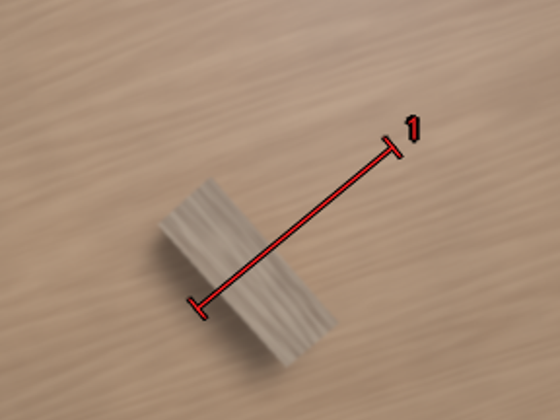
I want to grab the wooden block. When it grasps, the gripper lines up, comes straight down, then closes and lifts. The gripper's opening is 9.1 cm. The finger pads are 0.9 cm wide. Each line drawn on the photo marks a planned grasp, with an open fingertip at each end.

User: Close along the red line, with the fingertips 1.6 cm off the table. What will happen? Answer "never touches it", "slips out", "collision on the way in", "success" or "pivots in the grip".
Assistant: success
